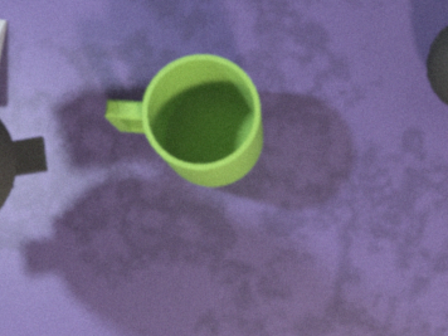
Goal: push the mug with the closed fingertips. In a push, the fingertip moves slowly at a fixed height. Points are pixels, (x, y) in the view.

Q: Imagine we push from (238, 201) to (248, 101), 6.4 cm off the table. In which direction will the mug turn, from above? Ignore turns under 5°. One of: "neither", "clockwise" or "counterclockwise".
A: counterclockwise
